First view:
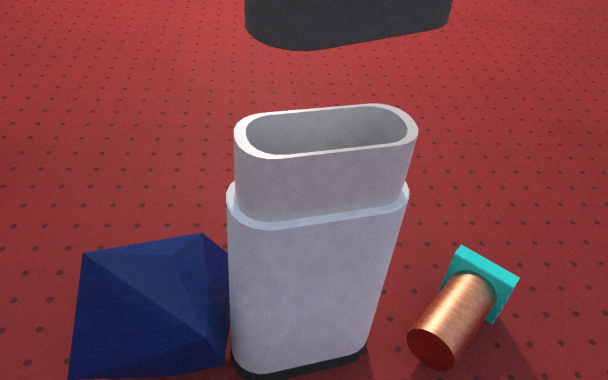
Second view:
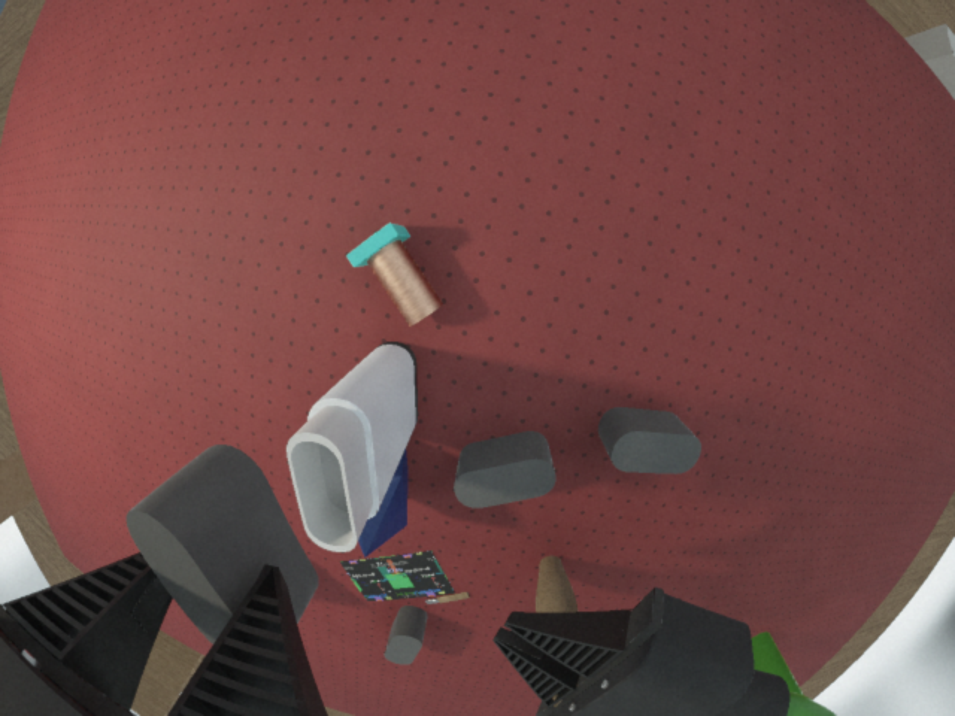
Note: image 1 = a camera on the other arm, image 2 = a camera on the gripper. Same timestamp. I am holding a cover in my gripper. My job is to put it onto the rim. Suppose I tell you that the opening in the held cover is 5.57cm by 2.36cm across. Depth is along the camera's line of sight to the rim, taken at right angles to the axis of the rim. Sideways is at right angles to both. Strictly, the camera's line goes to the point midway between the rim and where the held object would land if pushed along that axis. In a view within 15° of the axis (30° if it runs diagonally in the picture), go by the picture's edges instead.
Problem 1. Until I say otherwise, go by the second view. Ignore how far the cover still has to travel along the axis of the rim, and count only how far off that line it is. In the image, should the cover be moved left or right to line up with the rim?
Right

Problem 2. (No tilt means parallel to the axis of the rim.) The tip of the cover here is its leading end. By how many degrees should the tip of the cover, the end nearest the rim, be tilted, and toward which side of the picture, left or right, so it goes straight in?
2° to the left

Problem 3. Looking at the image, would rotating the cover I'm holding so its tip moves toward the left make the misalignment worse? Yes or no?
No

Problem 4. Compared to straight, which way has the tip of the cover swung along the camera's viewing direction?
Toward the camera

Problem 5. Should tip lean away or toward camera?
away

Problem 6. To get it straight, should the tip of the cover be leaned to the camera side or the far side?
Lean it 2° to the far side.

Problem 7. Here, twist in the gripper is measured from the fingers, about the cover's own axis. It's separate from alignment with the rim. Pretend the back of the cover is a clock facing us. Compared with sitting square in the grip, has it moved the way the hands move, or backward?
It has moved backward, 13°.

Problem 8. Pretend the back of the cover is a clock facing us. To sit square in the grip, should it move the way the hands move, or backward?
It should move the way the hands move, 13°.

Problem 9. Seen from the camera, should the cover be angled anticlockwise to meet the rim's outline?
No
